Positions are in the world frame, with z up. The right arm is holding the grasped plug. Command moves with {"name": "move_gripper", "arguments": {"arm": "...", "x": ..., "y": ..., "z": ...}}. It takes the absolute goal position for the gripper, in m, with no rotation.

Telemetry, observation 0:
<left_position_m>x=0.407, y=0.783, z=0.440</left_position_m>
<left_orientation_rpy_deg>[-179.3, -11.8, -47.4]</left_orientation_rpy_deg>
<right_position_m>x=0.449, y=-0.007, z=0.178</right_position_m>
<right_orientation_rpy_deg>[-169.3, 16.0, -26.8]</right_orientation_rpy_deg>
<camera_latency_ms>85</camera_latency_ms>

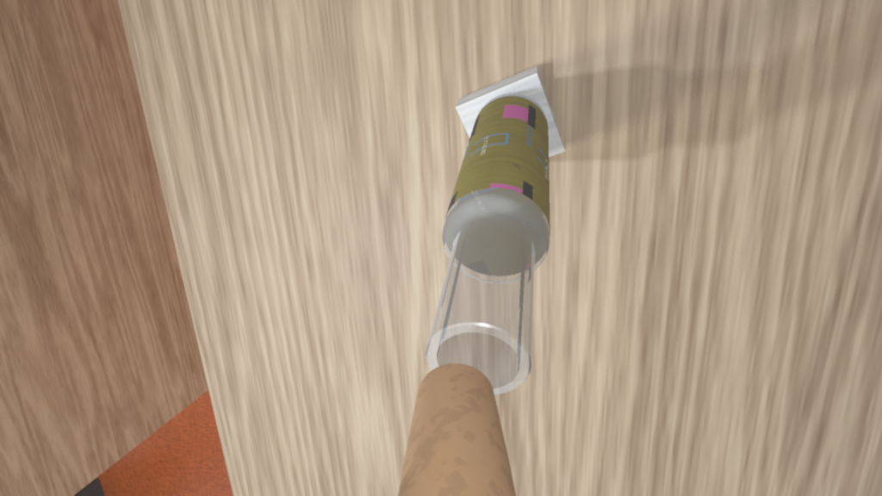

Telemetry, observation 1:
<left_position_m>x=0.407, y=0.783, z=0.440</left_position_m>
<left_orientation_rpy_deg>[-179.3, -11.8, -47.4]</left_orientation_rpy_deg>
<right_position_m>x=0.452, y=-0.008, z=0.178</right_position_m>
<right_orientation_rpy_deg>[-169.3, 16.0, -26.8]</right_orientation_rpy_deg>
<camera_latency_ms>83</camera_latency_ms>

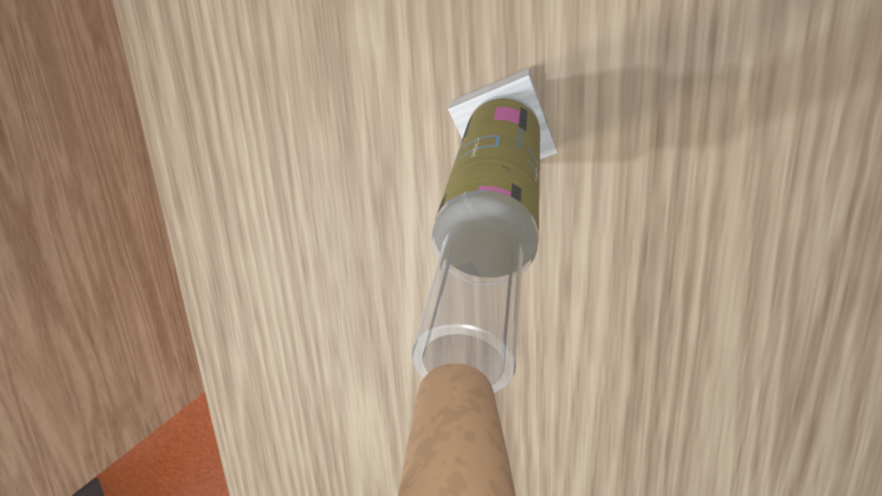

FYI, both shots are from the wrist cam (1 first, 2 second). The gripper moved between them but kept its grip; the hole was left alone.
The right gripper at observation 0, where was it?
x=0.449, y=-0.007, z=0.178
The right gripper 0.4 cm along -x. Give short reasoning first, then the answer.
Now at x=0.452, y=-0.008, z=0.178
Move by x=-0.004, y=0.000, z=0.000
x: 0.452 - 0.004 = 0.448
y: -0.008 + 0.000 = -0.008
z: 0.178 + 0.000 = 0.178
=> {"name": "move_gripper", "arguments": {"arm": "right", "x": 0.448, "y": -0.008, "z": 0.178}}
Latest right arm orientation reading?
[-169.3, 16.0, -26.8]
